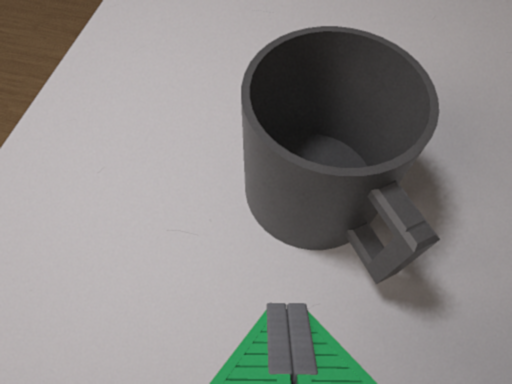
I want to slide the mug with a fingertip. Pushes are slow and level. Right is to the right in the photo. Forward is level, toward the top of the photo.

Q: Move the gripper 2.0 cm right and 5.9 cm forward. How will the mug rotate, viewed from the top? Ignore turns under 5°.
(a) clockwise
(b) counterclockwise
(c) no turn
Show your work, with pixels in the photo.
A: The push goes from (285, 322) to (329, 167).
In the photo, it goes mostly up.
The center of mass is at (326, 164). Projected to the push's height, it's at (340, 120).
The push's line passes through the center of mass.
Pushing up, through the center of mass, slides it with almost no turn.
Answer: c

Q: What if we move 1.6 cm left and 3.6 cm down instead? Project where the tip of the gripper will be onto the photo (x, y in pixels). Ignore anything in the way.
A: (239, 335)

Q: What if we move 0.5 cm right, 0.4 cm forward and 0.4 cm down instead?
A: (300, 311)

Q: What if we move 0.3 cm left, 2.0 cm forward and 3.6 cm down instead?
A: (270, 286)
